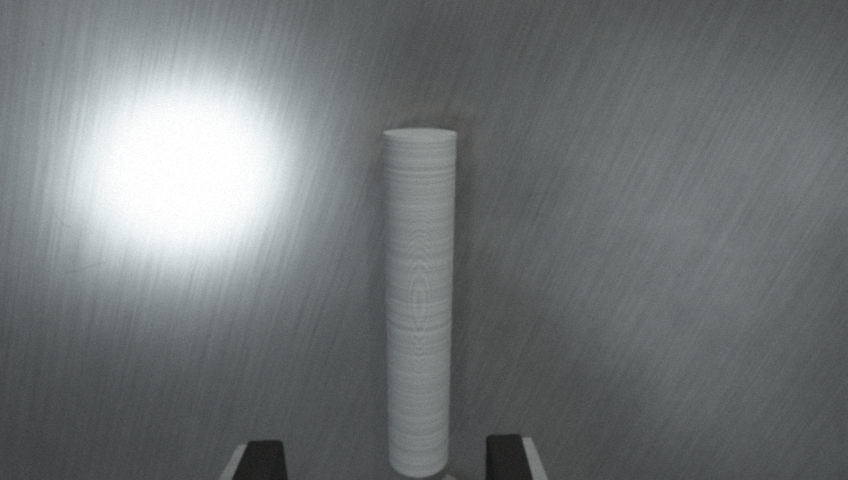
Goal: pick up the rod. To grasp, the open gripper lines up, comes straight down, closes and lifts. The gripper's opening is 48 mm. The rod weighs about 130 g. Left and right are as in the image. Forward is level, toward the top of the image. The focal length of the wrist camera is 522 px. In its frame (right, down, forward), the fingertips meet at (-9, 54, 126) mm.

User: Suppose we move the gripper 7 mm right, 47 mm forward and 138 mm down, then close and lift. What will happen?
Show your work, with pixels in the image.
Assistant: Open fingertips: (364, 166) and (467, 164)
Their height above the table: 13 mm
Way in: clear.
The fingers overlap it by 20 mm from their tips.
Width at the pads: 32 mm
Once gripped, the pads press on it head-on.
Weight: about 130 g
Center of mass: (419, 311), 73 mm horizontally from the middle of where it's gripped
The pads can hold that.
Answer: It's held firmly, and lifts cleanly.

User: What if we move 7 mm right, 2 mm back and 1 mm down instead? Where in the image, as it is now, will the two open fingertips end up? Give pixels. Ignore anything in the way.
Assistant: (319, 471) and (514, 466)

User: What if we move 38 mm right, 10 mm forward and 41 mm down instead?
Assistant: (437, 344) and (591, 340)

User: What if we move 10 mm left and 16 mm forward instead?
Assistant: (237, 410) and (444, 405)

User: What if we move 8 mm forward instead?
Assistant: (283, 438) and (486, 433)

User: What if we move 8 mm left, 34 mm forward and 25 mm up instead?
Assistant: (189, 415) and (461, 408)

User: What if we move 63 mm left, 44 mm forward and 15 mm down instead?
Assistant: (26, 276) and (225, 272)
